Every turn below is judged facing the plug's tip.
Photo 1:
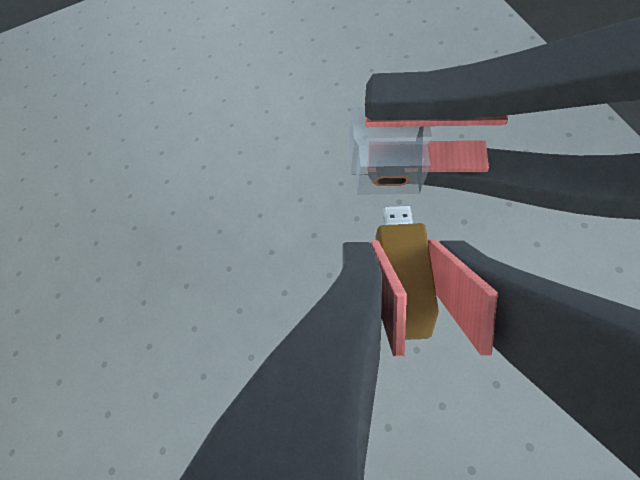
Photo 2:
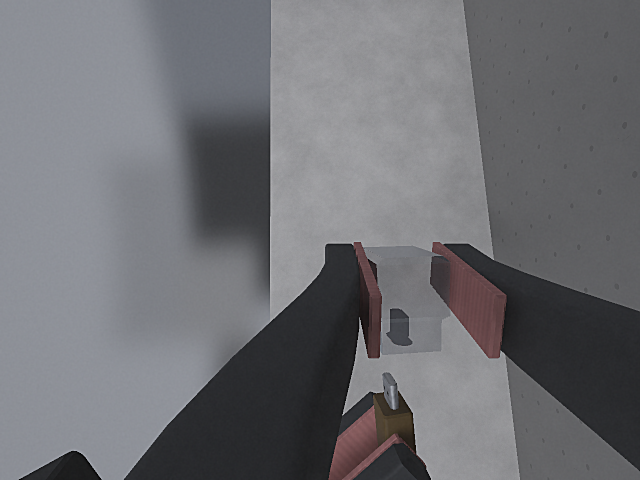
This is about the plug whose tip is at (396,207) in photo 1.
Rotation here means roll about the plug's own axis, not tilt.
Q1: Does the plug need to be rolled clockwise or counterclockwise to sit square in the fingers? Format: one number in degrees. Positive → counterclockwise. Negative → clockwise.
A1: -0.2

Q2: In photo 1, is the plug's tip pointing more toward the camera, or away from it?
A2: Away

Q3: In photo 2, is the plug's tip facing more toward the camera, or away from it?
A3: Toward
